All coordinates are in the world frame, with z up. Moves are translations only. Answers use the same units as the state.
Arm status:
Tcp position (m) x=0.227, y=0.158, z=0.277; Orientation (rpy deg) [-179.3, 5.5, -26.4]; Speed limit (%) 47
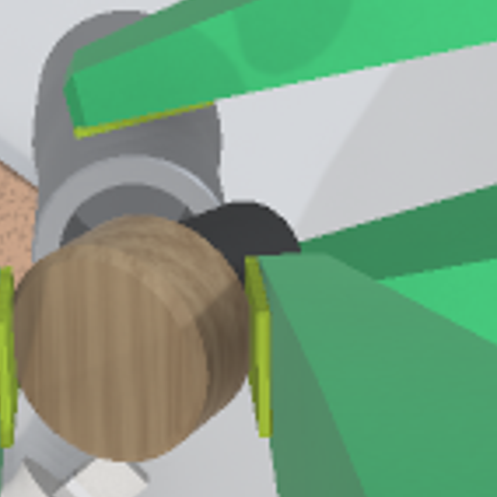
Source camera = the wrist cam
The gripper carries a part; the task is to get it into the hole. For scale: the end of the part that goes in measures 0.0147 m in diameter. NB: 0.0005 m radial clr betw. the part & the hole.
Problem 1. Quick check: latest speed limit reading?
47%
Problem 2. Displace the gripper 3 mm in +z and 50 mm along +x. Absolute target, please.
x=0.277, y=0.158, z=0.280
